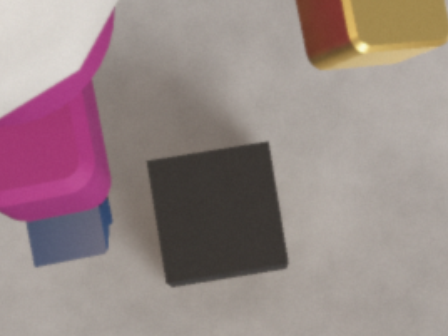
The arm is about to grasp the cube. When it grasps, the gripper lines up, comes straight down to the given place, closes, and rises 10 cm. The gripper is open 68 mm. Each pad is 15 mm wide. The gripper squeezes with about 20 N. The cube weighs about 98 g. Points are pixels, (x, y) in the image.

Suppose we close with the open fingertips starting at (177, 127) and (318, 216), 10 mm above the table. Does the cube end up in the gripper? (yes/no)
no
